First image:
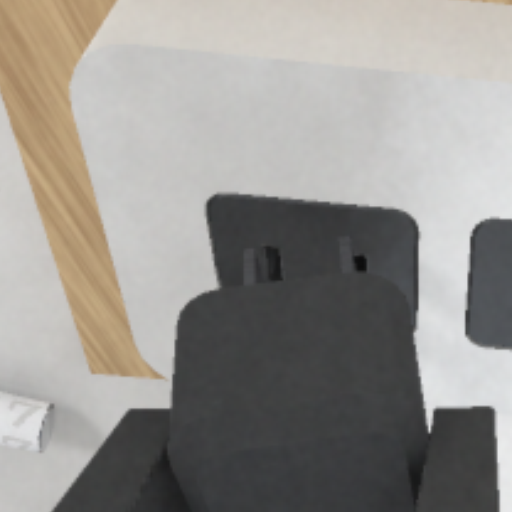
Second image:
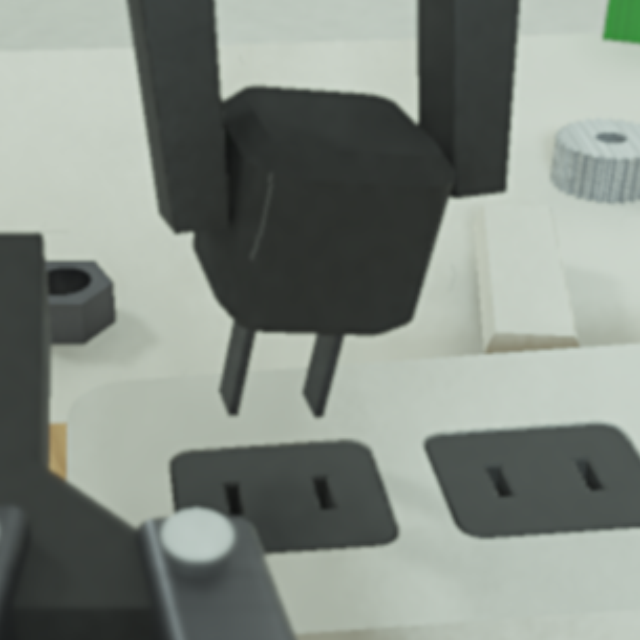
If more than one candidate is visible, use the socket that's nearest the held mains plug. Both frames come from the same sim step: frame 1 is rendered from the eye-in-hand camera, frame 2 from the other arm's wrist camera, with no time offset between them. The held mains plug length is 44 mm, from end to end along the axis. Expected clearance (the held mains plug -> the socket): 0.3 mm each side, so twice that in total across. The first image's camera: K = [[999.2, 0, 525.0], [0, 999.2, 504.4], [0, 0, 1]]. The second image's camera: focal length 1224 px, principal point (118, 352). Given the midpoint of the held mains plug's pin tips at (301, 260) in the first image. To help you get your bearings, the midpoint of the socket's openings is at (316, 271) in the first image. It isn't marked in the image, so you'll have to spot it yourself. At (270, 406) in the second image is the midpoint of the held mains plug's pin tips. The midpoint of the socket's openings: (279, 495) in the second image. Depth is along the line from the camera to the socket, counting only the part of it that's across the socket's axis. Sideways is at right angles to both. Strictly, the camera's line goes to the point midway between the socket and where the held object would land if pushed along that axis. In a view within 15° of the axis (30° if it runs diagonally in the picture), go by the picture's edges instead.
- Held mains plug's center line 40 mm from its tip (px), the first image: (312, 479)
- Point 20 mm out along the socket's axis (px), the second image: (280, 378)
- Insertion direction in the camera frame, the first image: [0.02, -0.77, 0.64]

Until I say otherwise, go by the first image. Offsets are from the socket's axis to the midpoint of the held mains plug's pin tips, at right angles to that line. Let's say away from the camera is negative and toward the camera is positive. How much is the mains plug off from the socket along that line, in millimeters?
+8.5 mm

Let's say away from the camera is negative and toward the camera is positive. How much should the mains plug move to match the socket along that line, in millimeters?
-8.5 mm
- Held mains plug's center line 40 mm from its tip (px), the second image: (330, 147)

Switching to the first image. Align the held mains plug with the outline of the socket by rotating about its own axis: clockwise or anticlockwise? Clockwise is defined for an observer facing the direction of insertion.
Clockwise
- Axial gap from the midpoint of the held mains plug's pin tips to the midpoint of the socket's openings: 9.2 mm

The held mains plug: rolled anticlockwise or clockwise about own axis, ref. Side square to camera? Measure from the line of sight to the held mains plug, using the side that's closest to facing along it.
Anticlockwise

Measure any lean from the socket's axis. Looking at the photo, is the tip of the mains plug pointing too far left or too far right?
It's pointing too far left.

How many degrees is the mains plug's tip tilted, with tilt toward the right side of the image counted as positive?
-10°
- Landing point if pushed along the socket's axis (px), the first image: (312, 220)
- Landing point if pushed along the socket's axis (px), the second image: (269, 457)
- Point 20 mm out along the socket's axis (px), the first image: (294, 362)

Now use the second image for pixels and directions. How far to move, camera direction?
8.8 mm toward the camera.

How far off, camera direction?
8.8 mm too far from the camera.
